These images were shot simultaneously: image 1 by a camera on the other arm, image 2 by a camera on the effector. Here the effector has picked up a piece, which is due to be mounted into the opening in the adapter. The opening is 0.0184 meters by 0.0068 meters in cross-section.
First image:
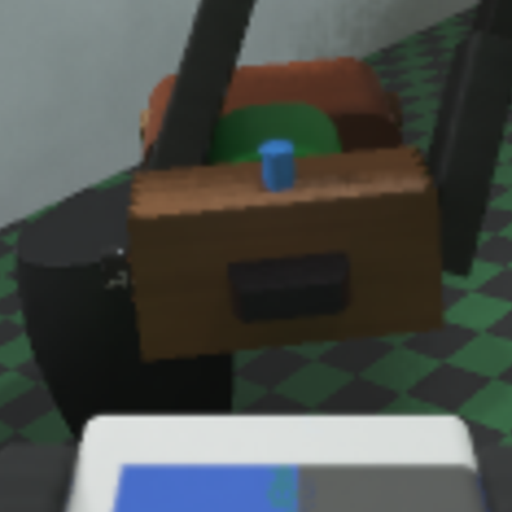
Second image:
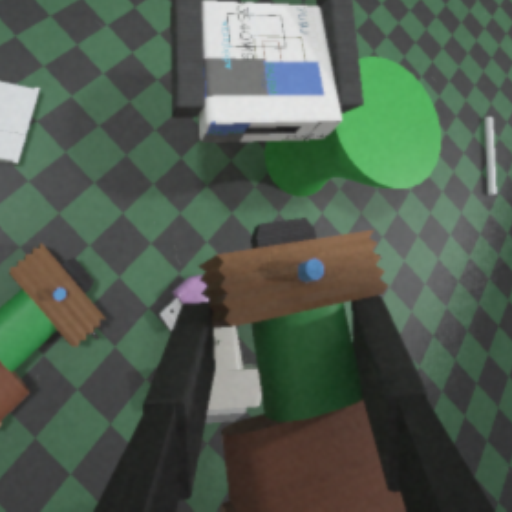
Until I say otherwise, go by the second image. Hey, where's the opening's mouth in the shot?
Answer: [272, 130]
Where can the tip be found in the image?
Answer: [280, 222]
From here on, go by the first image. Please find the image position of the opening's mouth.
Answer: [276, 472]
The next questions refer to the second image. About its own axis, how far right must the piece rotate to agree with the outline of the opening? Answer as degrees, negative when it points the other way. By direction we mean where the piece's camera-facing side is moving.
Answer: -4
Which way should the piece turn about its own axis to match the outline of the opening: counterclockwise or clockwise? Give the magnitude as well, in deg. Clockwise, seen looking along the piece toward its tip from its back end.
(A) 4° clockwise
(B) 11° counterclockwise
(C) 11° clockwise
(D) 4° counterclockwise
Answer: D
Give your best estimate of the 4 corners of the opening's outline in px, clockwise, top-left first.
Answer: [246, 127], [301, 125], [295, 133], [242, 134]
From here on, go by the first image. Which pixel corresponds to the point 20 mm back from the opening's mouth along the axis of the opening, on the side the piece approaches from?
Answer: [276, 369]
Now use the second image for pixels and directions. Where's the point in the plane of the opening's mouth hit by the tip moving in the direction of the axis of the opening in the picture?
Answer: [268, 126]
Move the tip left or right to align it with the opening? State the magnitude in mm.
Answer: 1.0 mm right
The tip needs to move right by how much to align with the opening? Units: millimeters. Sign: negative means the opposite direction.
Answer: 1.0
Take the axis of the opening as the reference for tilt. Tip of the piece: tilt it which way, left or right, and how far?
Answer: 3° to the right
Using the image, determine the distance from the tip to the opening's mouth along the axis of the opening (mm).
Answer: 29.9
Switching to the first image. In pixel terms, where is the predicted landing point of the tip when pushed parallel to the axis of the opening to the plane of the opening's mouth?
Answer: [295, 443]
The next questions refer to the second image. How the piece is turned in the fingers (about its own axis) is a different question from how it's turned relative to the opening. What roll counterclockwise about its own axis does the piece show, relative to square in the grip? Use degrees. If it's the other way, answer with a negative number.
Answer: -20
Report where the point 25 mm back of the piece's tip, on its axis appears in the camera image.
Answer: [297, 315]
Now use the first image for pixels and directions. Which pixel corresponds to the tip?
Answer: [292, 302]
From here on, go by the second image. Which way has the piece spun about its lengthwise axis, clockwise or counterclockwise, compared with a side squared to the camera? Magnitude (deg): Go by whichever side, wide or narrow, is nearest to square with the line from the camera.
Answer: 22° clockwise
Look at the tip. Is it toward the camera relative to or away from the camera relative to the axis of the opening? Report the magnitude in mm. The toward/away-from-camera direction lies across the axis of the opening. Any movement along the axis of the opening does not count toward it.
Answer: 4.3 mm toward
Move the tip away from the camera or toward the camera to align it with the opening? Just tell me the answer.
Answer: Away
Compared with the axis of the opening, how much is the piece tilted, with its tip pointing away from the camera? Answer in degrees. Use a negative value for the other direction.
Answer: -1
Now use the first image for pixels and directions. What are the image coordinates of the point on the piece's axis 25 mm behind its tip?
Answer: [281, 217]
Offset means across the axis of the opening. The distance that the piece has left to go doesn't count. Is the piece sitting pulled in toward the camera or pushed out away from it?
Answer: Pulled in toward the camera, 3.8 mm.
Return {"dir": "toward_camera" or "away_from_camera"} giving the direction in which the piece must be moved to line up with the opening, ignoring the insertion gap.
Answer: {"dir": "away_from_camera"}
